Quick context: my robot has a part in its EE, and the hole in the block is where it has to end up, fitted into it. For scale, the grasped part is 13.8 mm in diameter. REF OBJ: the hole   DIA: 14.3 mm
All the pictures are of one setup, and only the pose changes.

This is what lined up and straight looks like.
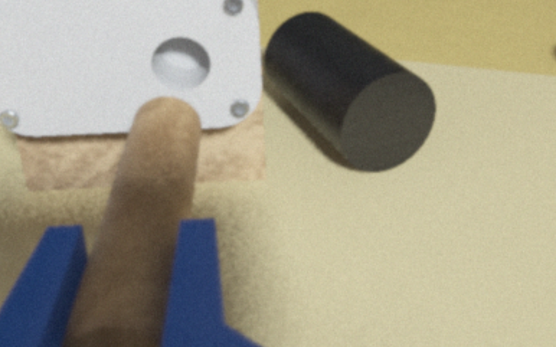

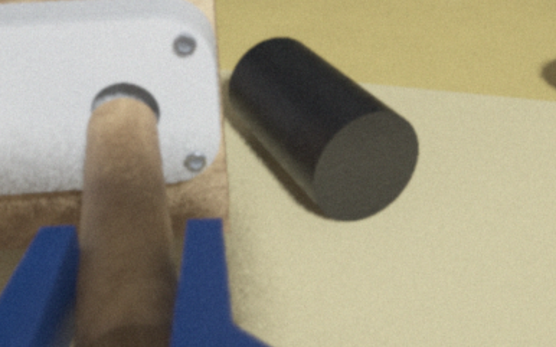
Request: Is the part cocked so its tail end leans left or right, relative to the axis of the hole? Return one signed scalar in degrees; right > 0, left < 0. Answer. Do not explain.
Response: 8
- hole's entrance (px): (125, 113)

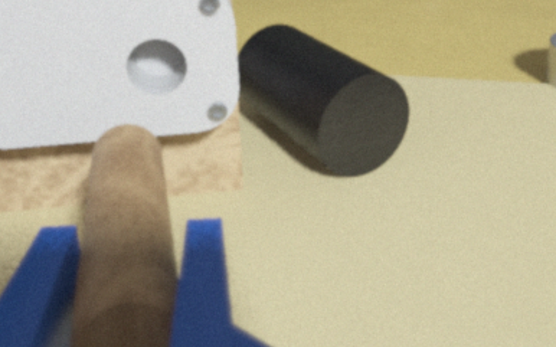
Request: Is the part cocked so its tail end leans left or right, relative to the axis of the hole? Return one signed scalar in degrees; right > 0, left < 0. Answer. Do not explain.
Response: 4
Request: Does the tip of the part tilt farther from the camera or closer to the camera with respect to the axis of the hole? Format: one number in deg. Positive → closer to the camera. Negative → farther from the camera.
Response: -6
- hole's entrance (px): (156, 67)

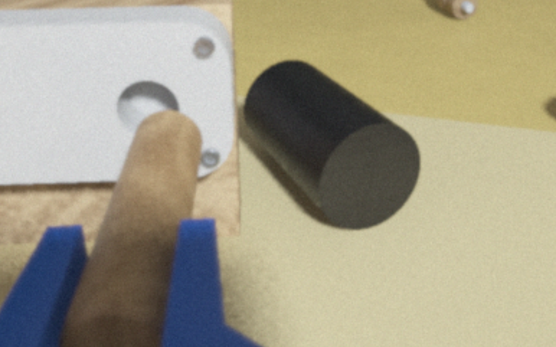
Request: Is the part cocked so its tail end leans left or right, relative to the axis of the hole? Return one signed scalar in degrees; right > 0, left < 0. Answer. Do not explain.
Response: 0
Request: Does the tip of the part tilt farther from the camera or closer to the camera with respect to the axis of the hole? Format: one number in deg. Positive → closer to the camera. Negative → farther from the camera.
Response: 0
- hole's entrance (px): (148, 109)

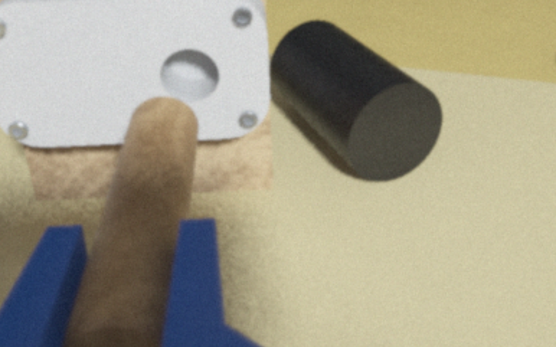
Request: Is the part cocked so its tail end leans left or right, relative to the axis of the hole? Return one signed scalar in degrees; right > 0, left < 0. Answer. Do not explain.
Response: 1
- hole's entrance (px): (189, 76)

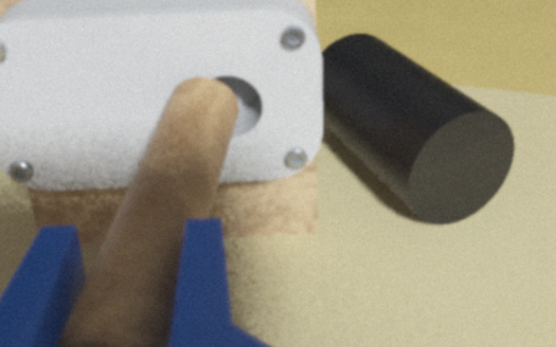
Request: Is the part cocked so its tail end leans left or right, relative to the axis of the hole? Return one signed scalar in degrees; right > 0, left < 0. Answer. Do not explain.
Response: -8
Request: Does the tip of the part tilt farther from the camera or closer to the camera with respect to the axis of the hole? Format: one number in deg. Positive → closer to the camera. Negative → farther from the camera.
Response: 8
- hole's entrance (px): (227, 107)

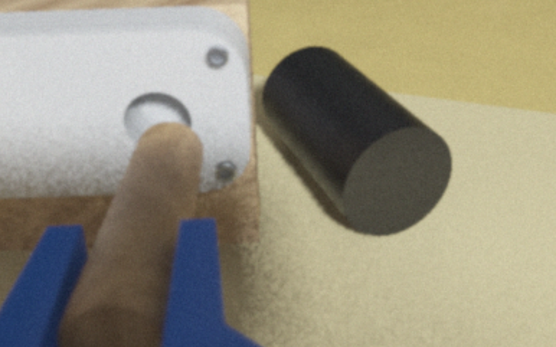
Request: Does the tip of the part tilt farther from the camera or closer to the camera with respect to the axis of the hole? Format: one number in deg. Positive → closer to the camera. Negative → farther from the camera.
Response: -9
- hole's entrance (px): (157, 122)

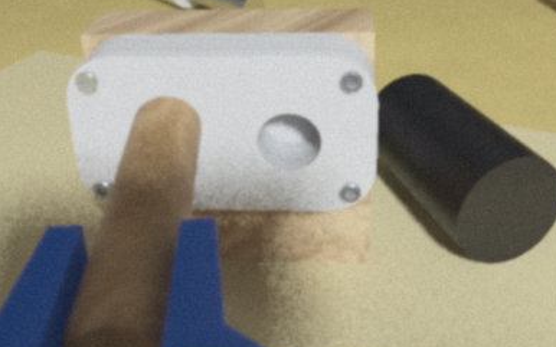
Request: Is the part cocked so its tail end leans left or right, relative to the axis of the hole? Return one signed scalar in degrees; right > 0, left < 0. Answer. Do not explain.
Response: 6
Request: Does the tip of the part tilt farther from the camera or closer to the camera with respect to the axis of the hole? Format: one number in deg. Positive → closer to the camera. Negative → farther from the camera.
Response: 0
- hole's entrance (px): (289, 142)
